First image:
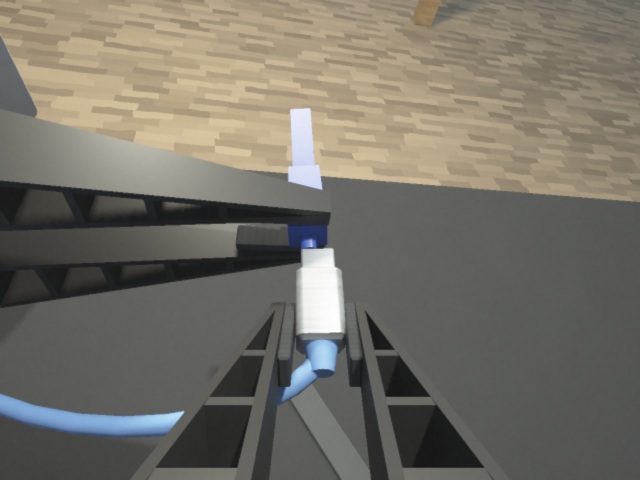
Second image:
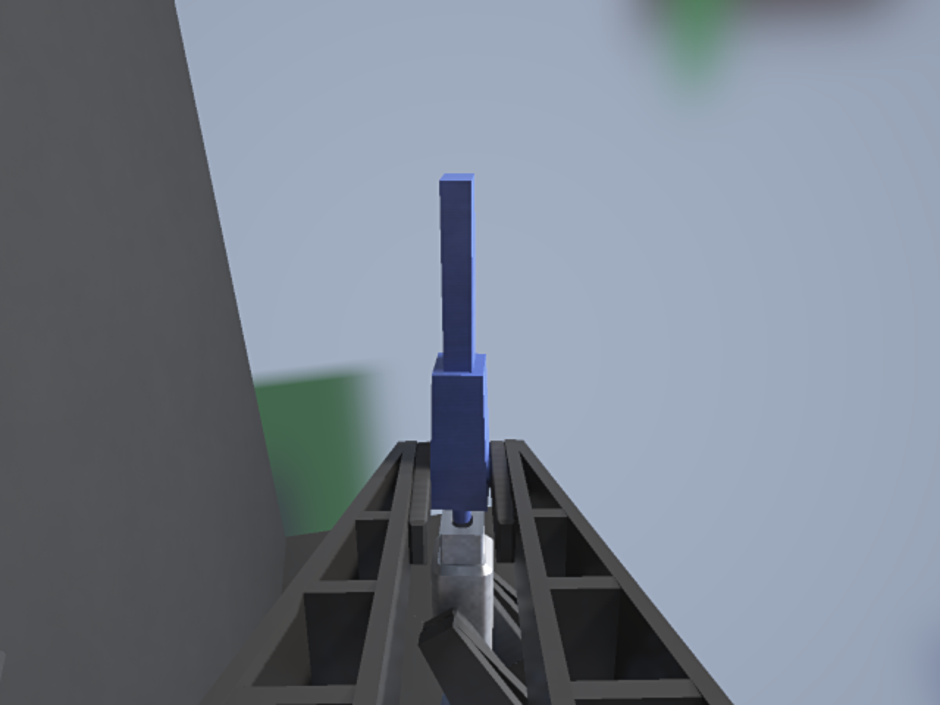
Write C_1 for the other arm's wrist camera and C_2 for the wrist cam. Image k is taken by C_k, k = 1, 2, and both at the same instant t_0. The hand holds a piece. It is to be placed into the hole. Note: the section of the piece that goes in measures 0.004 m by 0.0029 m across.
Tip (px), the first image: (308, 250)
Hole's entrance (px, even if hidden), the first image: (317, 256)
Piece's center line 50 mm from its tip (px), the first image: (300, 120)
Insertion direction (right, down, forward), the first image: [0.04, 0.80, -0.60]
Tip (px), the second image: (461, 516)
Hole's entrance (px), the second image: (462, 520)
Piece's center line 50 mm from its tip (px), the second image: (457, 198)
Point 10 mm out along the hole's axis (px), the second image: (461, 465)
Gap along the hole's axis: 2.0 mm
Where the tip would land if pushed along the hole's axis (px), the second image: (461, 527)
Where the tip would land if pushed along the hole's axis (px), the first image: (308, 257)
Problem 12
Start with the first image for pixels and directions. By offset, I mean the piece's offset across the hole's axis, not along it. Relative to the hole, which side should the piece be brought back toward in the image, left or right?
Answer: Right
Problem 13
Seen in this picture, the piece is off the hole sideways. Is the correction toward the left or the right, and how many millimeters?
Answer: Toward the right, 2.1 mm
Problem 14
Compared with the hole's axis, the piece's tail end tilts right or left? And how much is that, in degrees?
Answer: Left, 1°
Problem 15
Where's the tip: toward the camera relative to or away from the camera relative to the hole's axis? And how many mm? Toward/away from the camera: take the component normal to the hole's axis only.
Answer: Toward, 0.1 mm
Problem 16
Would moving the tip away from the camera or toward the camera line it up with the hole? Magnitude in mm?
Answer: Away, 0.1 mm
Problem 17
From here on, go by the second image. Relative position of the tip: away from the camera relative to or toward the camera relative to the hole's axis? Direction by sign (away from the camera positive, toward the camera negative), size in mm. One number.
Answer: -2.1
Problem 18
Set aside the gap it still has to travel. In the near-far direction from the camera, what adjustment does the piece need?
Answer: Move it farther from the camera.
